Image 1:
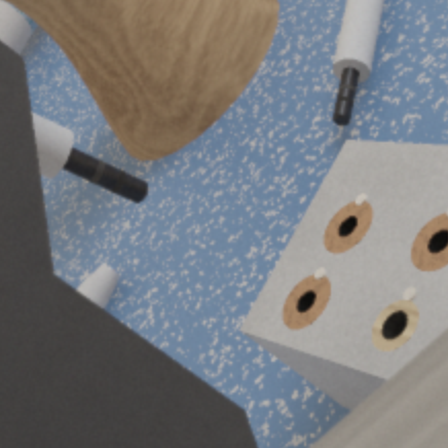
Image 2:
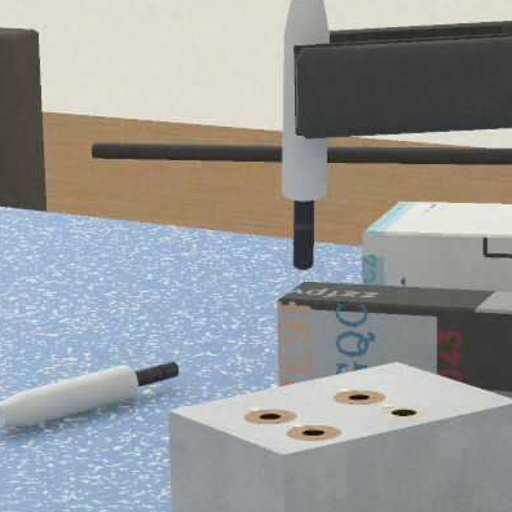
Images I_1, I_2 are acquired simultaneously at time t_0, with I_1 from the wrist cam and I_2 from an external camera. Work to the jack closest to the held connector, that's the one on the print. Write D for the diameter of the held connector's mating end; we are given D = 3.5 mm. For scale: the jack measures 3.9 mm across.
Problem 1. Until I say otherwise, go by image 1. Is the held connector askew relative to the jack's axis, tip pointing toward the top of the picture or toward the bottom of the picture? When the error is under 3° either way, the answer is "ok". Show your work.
Tip at [144, 194]
10 mm back along its center line: [84, 166]
If it were straight, that would be at [92, 155]
The difference has a component of 13.7 px toward the bottom of the picture
At about 7.02 px/mm, that's 13.7 / 7.02 = 2.0 mm
Its tail end leans asin(2.0 / 10) = 12° that way, so its tip points toward the top of the picture
Answer: up
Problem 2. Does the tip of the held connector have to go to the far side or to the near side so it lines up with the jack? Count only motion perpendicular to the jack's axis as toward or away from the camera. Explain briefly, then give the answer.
Image 1: tip at [144, 194], jack at [306, 301]
Image 2: tip at [303, 267], jack at [313, 433]
Let g be the gap along the axis, d the offset away from image 1's camera, and s the offset downward in image 1
s ≈ 1.8 mm
In image 1 it looks 26.5 mm out along the axis: 0.83 g + 0.56 d = 26.5
In image 2 it looks -1.2 mm across the axis (right is positive): -0.93 d + 0.38 s = -1.2
Solving: g = 30.6 mm, d = 2.0 mm
Answer: near side
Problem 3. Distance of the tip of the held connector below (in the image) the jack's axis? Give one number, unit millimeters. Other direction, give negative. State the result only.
1.8
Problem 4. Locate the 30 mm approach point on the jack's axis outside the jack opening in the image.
[159, 190]
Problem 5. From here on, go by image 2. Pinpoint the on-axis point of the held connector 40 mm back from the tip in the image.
[306, 47]
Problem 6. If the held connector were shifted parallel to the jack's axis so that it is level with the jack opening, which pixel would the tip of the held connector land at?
[306, 437]
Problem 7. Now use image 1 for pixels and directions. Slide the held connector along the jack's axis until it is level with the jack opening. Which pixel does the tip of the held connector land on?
[292, 306]
